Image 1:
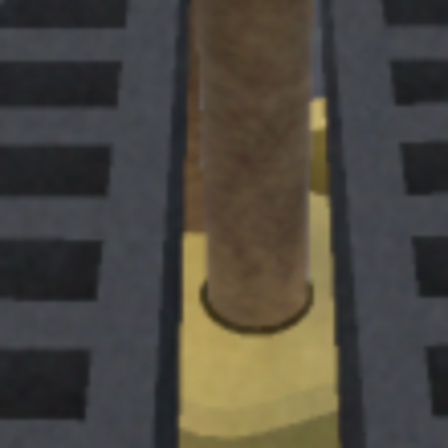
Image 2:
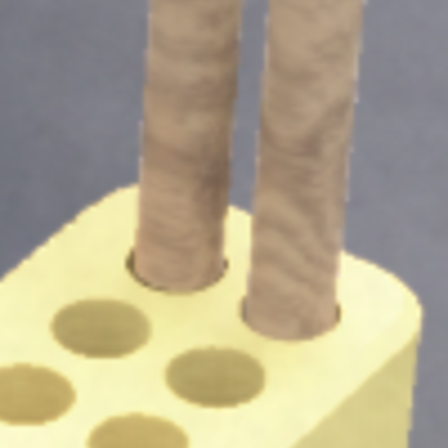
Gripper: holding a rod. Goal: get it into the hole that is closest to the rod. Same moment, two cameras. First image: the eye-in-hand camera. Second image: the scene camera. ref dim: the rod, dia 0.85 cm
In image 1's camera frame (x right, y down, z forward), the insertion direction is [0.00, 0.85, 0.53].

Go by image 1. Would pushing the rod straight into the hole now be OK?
Yes. It's lined up and straight, so slide it straight in.
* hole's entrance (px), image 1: [257, 294]
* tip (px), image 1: [257, 289]
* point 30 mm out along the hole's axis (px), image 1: [253, 18]
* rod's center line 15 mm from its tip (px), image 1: [256, 161]
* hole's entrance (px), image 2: [176, 263]
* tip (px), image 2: [178, 264]
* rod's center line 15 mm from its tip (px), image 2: [187, 133]
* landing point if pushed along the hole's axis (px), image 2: [178, 265]
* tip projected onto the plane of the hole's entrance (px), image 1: [257, 290]

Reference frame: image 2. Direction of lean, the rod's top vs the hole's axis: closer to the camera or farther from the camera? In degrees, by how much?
0°

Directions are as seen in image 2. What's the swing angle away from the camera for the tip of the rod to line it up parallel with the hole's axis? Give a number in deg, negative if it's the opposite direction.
0

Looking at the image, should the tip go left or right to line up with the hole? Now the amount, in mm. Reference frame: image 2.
0.2 mm left
